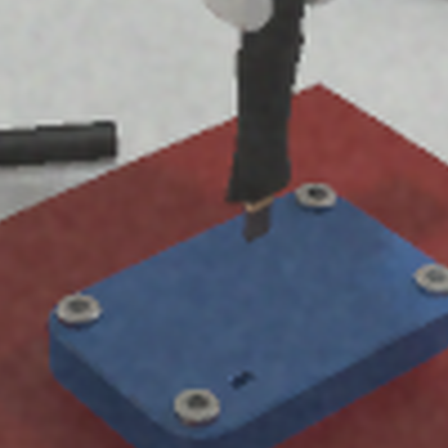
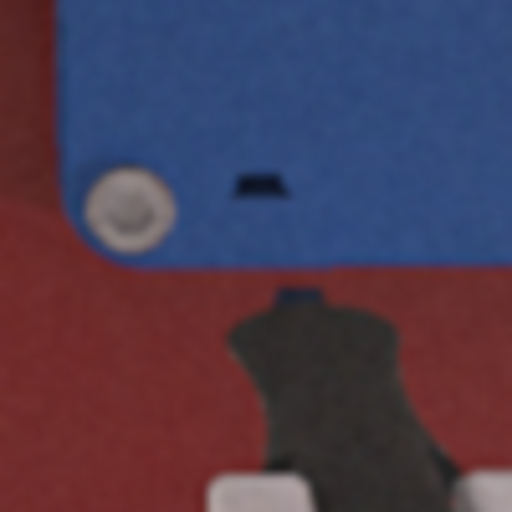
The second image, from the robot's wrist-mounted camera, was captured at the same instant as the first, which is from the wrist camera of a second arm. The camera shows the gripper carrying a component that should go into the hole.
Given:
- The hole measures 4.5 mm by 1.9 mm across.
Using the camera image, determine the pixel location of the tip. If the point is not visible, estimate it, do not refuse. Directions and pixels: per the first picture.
[254, 235]
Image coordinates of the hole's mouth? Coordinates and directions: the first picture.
[242, 379]
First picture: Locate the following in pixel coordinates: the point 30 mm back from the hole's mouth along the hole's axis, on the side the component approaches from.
[255, 217]
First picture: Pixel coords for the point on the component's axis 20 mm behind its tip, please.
[264, 115]
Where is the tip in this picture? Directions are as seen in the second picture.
[298, 298]
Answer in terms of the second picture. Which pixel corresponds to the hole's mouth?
[259, 186]
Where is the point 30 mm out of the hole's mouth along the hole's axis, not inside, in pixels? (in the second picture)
[304, 313]
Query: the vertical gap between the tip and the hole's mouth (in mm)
27.0
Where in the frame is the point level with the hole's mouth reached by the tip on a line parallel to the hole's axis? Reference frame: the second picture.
[259, 186]
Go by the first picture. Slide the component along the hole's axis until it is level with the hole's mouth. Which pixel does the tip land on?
[242, 379]
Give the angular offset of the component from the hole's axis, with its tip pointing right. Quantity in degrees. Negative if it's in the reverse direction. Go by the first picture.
0
